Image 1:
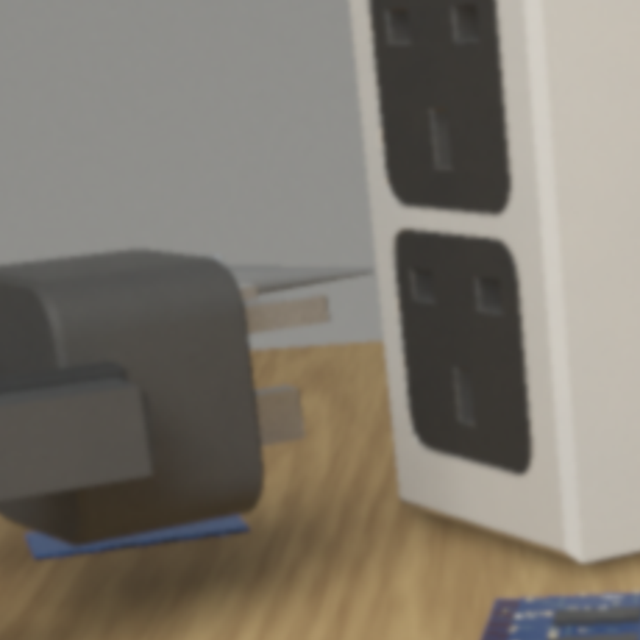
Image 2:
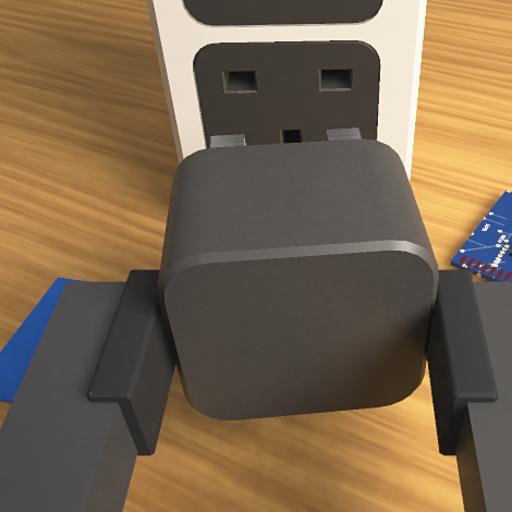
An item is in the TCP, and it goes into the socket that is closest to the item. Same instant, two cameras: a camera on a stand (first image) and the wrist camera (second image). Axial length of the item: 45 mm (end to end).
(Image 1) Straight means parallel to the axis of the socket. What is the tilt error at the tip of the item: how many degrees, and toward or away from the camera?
3° away from the camera
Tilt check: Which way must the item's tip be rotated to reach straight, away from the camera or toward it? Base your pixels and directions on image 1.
The tip must be rotated 3° toward the camera.
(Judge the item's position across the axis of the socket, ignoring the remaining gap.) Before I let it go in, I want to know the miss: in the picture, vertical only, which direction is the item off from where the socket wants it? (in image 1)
Up
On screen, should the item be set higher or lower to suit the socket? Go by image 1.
lower
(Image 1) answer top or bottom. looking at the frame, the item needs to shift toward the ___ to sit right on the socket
bottom
